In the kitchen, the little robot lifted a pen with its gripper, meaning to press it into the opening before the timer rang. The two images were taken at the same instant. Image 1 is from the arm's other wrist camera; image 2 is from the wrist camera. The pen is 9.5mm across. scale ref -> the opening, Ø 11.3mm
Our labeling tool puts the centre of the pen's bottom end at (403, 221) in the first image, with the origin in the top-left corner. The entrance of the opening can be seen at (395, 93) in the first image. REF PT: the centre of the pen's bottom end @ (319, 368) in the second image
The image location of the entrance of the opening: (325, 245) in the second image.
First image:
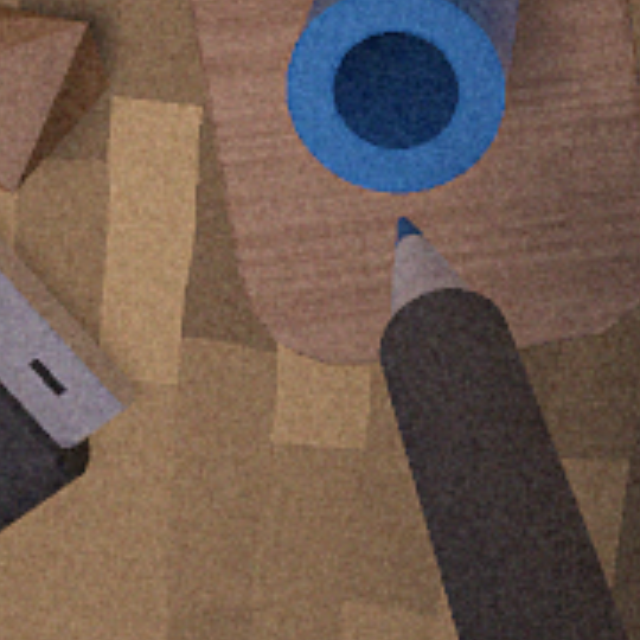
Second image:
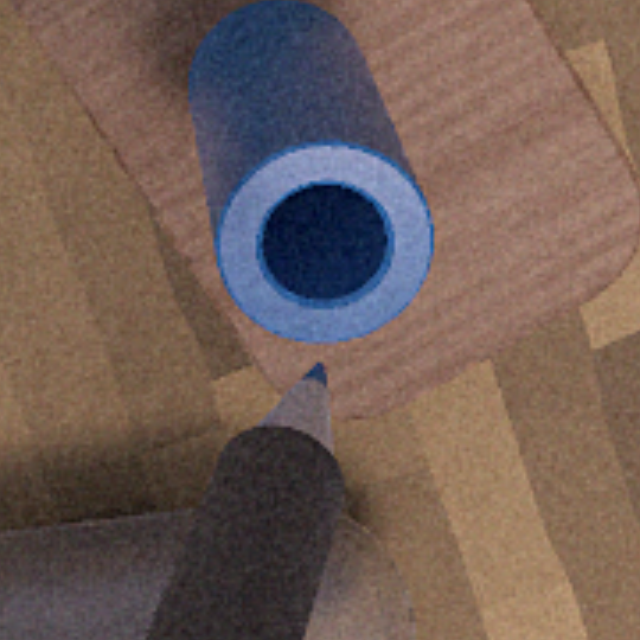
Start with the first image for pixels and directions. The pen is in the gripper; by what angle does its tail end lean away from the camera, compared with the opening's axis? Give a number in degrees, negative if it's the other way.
1
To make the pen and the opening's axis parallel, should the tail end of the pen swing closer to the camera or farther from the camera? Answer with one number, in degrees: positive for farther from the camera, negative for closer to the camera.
-1
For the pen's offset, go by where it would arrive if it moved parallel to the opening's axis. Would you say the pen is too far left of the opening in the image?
No
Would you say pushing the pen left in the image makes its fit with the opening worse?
No
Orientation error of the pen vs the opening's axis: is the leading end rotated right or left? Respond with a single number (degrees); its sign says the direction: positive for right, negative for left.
-15
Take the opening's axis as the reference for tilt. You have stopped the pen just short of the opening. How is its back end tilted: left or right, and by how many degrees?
Right, 15°
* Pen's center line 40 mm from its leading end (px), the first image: (507, 532)
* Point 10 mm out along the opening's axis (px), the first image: (383, 137)
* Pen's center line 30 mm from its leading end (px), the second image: (249, 571)
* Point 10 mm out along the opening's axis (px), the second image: (338, 290)
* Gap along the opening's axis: 24.5 mm
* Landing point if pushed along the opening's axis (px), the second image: (289, 248)
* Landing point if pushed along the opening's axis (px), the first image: (429, 105)
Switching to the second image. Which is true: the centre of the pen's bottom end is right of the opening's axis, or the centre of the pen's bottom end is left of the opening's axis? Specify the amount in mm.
Left, 3.2 mm
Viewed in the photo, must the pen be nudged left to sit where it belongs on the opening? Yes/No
No
